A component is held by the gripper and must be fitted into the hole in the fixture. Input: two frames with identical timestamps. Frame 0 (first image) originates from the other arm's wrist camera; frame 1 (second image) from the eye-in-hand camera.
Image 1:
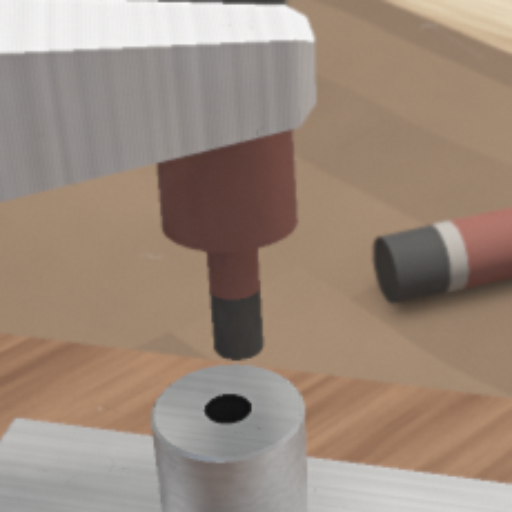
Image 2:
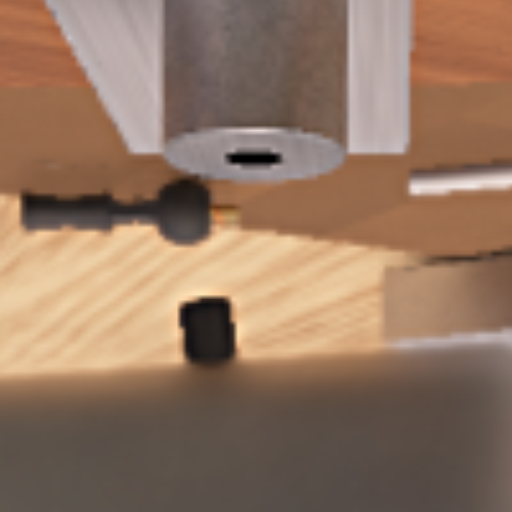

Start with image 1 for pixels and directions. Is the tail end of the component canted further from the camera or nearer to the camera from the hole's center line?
Further

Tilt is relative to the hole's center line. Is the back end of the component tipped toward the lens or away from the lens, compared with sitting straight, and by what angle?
Away from the lens, 6°

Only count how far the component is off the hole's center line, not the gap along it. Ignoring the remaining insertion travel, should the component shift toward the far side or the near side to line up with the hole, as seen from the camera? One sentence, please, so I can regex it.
It should shift toward the far side.

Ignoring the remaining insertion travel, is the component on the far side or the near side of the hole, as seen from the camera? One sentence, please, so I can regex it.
It is on the near side.

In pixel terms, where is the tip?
(239, 348)

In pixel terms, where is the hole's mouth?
(228, 408)

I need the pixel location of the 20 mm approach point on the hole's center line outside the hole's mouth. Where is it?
(215, 251)

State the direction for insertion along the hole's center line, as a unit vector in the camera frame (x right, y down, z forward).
[-0.04, 0.81, 0.58]

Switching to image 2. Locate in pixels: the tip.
(205, 303)

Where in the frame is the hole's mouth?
(254, 158)

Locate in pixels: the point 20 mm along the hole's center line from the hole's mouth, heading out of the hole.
(253, 386)

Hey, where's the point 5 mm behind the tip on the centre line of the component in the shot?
(210, 358)

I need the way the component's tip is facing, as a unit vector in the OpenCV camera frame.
[-0.10, -0.99, 0.05]

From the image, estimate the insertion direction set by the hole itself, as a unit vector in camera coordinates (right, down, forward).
[0.00, -1.00, 0.01]

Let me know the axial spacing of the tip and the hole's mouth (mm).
12.1 mm

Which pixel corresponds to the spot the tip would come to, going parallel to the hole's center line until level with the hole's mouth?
(205, 169)

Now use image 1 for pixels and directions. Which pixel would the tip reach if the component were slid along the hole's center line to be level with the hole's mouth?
(245, 441)

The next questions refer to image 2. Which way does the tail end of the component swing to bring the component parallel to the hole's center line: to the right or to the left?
Left

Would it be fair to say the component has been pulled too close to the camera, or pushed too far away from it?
pushed
